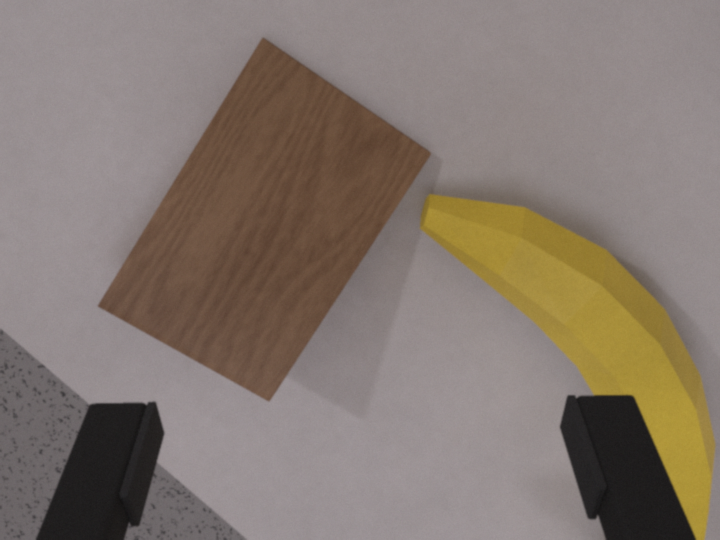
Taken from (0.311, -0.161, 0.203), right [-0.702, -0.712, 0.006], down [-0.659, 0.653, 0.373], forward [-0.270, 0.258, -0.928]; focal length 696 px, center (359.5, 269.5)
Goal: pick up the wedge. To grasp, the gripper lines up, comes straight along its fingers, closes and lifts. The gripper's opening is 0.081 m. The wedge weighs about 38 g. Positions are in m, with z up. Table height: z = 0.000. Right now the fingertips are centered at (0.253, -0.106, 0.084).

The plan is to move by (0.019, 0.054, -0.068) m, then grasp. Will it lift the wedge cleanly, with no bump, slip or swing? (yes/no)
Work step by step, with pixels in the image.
Open fingertips: (55, 358) and (321, 354)
Their height above the table: 0.016 m
Way in: clear.
The fingers overlap it by 0.007 m from their tips.
They meet a corner or a slope.
That's too steep for friction to hold.
Answer: no

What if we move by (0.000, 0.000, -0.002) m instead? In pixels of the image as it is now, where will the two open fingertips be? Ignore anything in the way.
(163, 410) and (558, 404)

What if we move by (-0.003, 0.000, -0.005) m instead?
(179, 411) and (565, 405)
